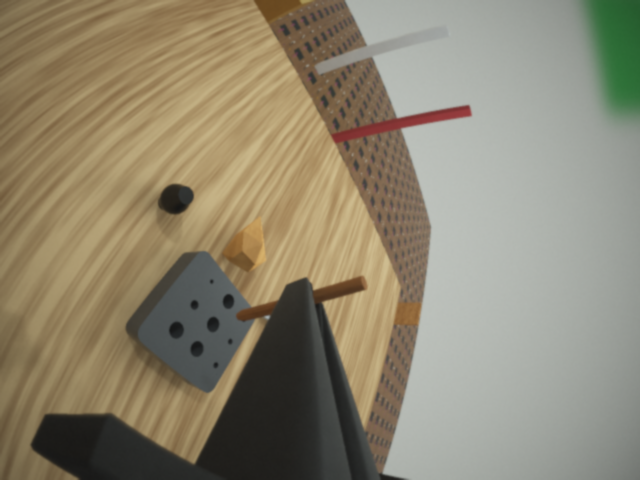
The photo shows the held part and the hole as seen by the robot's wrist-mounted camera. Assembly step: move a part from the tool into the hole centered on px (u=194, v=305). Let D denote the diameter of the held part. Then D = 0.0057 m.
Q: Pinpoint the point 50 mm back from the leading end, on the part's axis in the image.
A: (331, 292)
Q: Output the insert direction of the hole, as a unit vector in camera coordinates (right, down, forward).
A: [-0.83, 0.06, 0.56]
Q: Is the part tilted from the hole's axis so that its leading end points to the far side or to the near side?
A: near side
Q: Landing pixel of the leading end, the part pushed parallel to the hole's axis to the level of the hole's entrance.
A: (171, 304)
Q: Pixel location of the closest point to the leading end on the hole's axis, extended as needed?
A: (265, 315)
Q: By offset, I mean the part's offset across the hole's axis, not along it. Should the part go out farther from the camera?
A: Yes
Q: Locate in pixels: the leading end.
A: (238, 316)
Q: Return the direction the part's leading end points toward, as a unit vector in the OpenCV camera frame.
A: [-0.84, 0.32, 0.44]
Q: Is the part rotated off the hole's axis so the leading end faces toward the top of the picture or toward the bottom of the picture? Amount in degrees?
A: down, 16°
